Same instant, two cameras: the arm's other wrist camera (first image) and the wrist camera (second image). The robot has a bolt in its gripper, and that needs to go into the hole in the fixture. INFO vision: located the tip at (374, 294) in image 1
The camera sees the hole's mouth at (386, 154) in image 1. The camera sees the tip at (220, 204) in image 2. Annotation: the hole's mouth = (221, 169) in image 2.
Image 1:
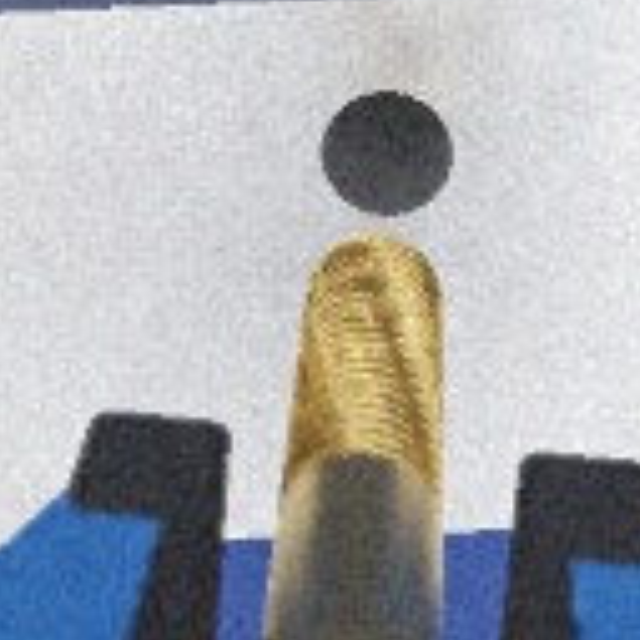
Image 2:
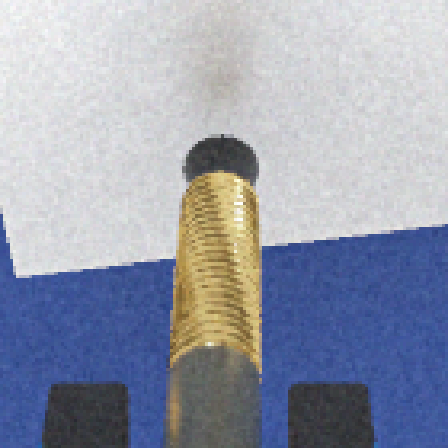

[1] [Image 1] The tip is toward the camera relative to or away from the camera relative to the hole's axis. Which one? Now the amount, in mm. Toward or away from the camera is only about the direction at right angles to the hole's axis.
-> away, 4.5 mm
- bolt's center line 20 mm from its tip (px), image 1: (366, 424)
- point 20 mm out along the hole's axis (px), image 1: (374, 257)
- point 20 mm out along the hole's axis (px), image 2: (221, 254)
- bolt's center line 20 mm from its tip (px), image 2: (216, 304)
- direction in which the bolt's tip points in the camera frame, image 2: [0.02, -0.32, 0.95]
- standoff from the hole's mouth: 16.1 mm
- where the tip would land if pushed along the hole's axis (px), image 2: (220, 139)
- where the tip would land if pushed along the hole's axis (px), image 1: (384, 208)
